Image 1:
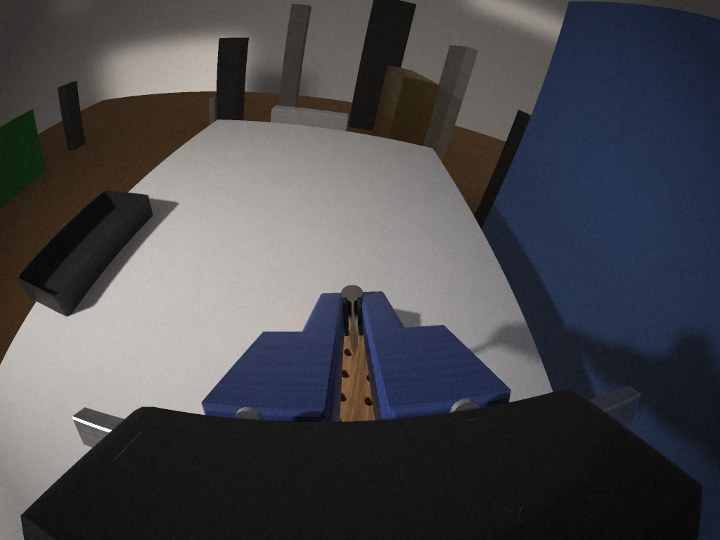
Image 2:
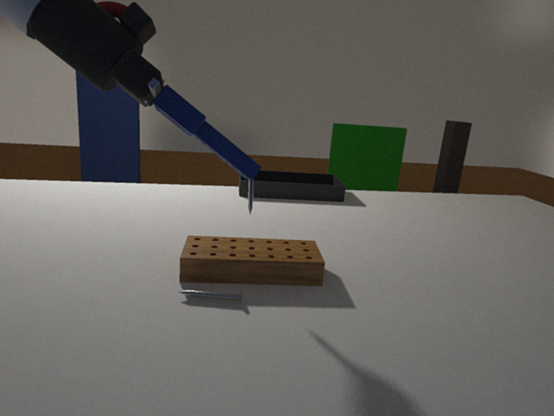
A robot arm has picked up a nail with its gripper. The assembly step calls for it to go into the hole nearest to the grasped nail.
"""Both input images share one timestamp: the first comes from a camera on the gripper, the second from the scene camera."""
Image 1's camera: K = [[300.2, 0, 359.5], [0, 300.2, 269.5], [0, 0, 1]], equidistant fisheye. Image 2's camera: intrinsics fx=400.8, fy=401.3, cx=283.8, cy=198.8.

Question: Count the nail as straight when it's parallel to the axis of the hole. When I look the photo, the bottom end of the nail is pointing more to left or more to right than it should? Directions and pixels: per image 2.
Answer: right
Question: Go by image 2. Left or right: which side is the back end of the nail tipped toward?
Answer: Left
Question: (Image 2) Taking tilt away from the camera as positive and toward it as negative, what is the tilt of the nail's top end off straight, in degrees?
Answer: +11°
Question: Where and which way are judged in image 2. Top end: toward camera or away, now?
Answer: away
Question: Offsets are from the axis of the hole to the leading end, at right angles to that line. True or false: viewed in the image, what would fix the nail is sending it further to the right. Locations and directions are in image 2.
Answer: True
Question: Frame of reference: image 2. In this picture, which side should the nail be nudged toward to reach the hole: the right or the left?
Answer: It should be nudged toward the right.
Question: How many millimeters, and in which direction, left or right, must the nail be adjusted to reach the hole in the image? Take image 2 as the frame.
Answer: 4 mm, right
